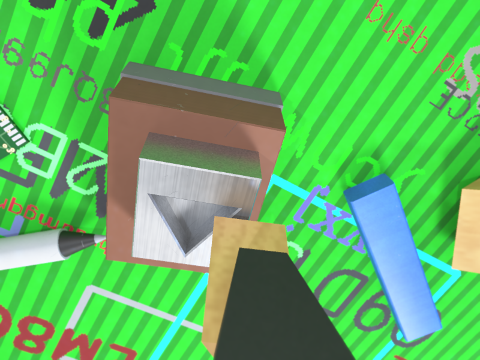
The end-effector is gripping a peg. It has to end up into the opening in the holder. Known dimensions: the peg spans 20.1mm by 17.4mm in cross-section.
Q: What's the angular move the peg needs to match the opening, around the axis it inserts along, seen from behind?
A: 3 degrees clockwise
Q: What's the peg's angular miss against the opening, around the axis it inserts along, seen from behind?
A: 3 degrees counterclockwise
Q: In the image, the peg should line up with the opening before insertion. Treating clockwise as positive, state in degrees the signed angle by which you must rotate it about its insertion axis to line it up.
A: +3°
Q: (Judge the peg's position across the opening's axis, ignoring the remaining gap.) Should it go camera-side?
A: Yes.
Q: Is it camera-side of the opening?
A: No.
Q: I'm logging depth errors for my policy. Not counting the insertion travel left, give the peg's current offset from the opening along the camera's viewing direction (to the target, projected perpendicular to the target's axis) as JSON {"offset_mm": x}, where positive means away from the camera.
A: {"offset_mm": 2.5}
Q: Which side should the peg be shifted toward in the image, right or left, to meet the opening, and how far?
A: Left, 16.0 mm
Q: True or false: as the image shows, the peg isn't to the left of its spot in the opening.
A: True
